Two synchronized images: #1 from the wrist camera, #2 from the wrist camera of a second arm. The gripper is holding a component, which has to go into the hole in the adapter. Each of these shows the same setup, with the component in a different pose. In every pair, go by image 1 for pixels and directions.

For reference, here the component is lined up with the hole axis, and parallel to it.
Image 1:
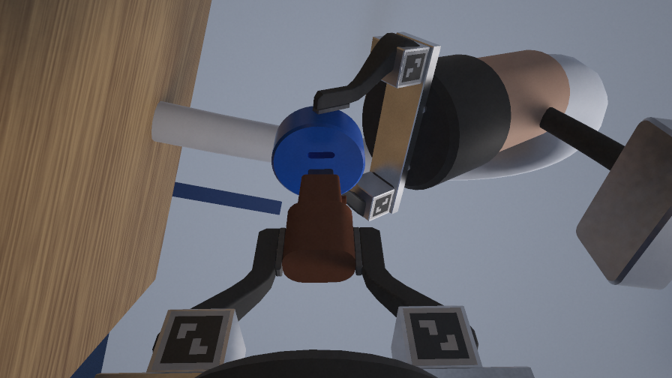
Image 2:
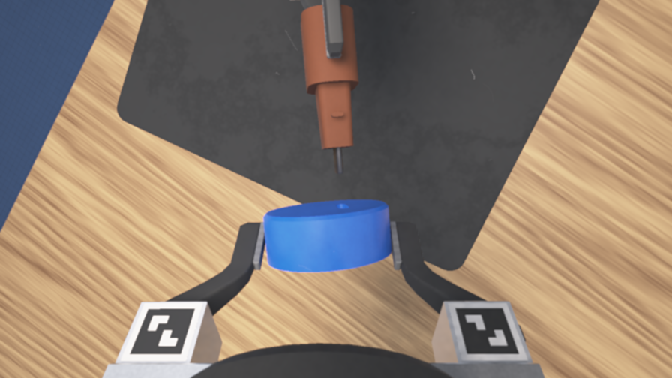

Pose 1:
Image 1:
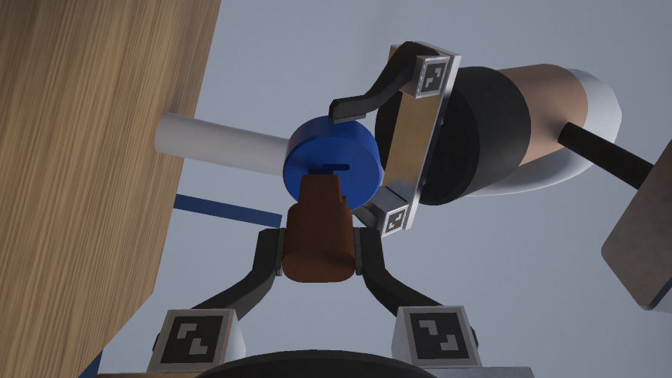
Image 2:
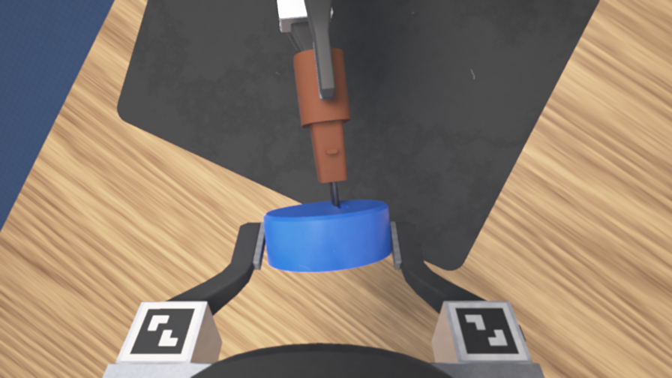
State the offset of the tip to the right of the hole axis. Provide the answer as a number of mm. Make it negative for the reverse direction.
-6
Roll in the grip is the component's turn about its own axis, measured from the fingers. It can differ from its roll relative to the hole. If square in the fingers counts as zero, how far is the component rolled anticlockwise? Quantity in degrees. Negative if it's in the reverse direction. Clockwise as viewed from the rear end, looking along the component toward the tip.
0
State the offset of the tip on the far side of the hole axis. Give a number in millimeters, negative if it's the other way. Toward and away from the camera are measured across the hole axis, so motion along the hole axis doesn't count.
2
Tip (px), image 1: (320, 170)
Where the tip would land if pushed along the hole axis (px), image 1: (320, 170)
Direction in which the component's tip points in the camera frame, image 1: [-0.02, -0.64, 0.77]
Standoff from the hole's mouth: 0 mm

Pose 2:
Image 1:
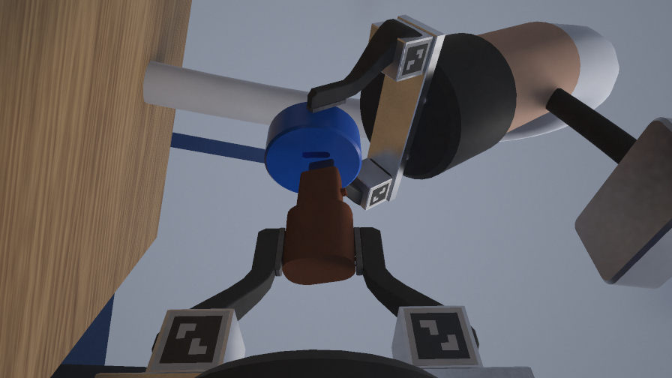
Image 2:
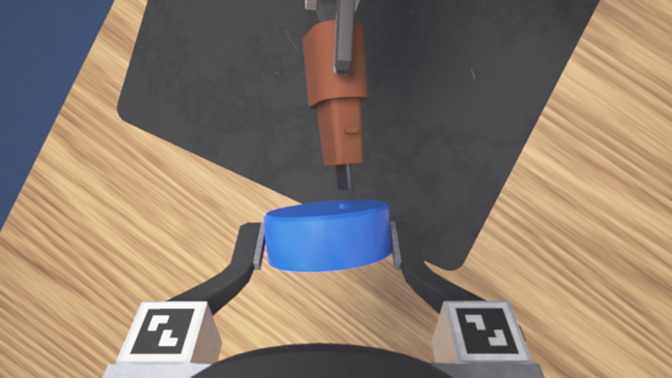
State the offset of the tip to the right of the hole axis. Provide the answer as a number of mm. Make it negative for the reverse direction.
2
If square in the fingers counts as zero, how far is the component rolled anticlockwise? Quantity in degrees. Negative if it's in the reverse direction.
14
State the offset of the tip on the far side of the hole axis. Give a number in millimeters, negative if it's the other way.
-1
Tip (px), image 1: (321, 162)
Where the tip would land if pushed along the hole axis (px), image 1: (321, 152)
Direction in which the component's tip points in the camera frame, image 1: [-0.01, -0.74, 0.68]
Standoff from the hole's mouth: 6 mm

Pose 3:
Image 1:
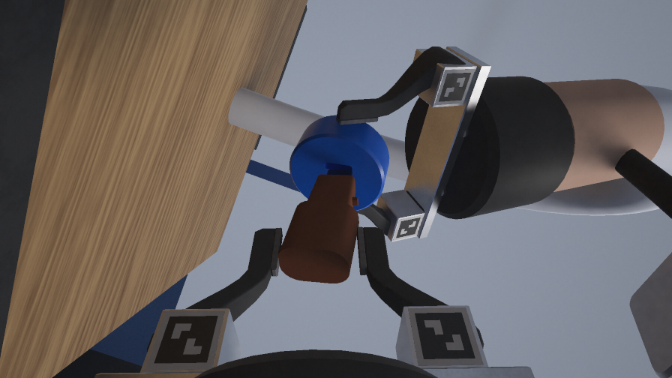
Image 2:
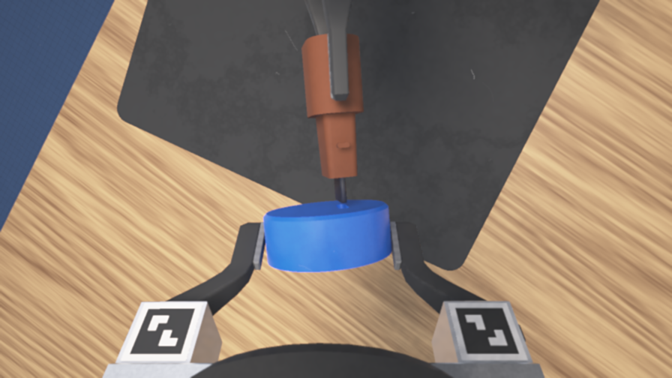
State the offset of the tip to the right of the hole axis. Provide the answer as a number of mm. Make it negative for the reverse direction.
1
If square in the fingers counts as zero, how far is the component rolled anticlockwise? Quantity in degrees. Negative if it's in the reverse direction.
6
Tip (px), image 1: (340, 171)
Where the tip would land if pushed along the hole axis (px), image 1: (341, 168)
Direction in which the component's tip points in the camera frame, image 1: [0.18, -0.63, 0.75]
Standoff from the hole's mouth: 2 mm

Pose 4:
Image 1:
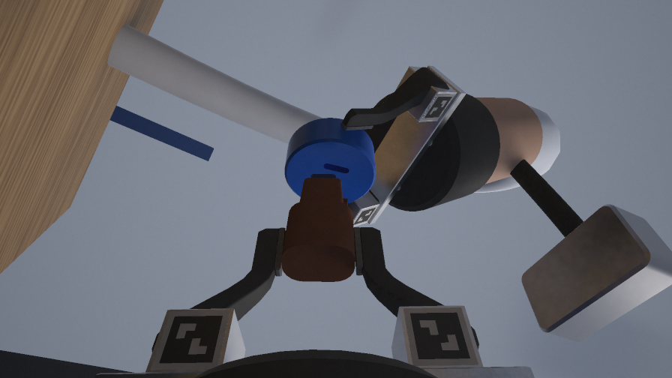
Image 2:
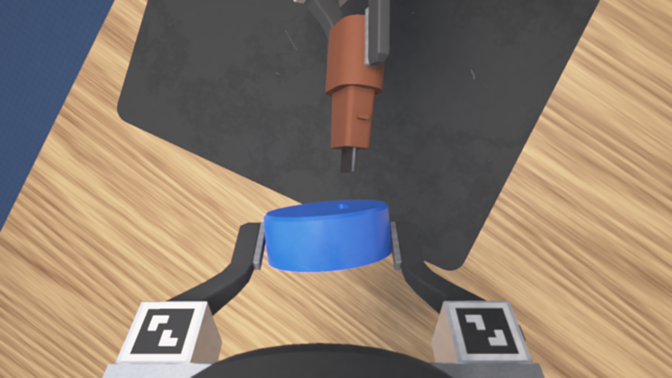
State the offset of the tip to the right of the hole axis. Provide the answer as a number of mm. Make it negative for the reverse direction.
-6
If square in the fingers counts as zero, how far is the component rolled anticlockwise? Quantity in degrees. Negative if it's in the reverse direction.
0
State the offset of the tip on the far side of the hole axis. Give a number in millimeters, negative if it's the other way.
-5
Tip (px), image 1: (323, 175)
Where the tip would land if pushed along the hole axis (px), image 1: (324, 158)
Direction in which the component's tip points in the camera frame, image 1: [0.01, -0.58, 0.81]
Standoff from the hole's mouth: 11 mm
